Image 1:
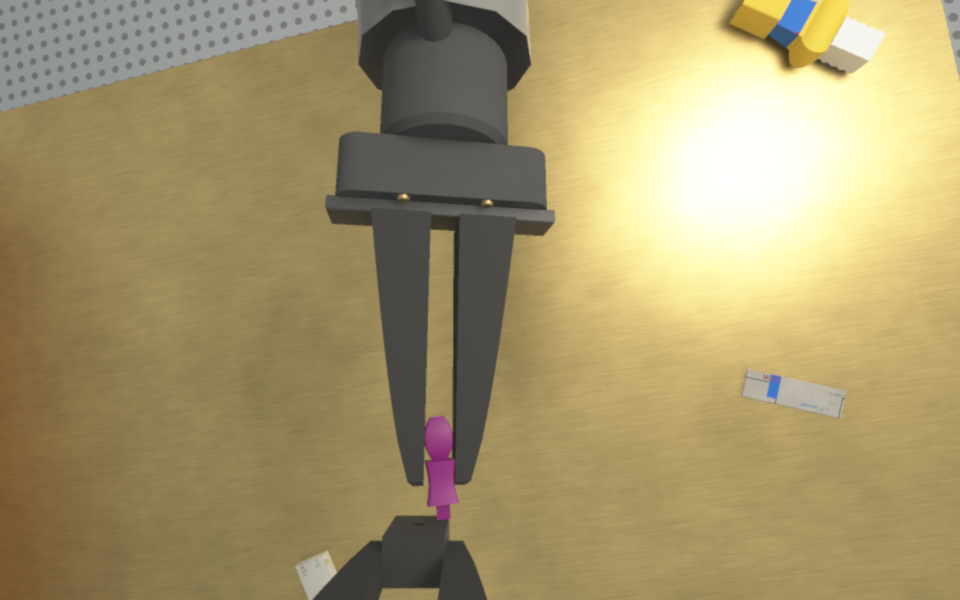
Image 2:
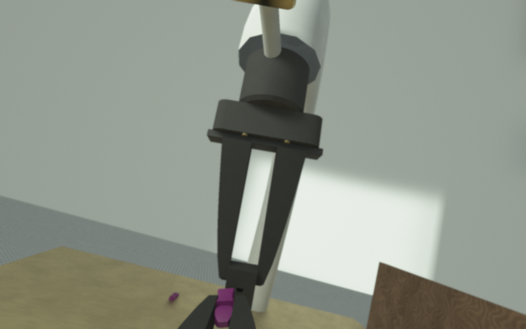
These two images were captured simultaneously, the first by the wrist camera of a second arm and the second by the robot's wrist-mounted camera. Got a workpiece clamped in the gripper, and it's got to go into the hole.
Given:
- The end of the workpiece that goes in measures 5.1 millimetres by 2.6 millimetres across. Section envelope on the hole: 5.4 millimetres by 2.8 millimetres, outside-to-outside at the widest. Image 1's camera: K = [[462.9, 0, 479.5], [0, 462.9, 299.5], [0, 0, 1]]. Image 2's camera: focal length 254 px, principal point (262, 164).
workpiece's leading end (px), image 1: (443, 518)
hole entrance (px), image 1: (418, 524)
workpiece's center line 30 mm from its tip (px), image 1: (437, 434)
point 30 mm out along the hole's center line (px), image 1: (420, 439)
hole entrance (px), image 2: (239, 290)
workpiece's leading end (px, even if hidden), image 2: (226, 290)
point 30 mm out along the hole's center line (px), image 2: (235, 314)
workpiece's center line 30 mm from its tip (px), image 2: (223, 317)
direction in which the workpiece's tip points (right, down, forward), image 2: [-0.09, -0.02, 1.00]
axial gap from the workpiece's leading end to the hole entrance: 1.6 mm
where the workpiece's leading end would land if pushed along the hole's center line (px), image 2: (226, 289)
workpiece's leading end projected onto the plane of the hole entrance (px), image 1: (443, 523)
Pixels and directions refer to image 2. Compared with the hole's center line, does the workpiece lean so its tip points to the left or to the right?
left
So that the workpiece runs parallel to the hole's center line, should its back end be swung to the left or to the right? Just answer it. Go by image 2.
left
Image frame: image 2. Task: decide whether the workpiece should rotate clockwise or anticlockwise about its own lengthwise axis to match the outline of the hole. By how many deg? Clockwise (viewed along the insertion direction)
Unclear from this view: somewhere between 25 degrees clockwise and 8 degrees anticlockwise. I'd look again from closer, or from another side.
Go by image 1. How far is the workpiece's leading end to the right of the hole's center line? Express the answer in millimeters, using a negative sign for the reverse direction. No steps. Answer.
9.2
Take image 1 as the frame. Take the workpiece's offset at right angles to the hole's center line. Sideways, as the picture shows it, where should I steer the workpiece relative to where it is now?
Further left
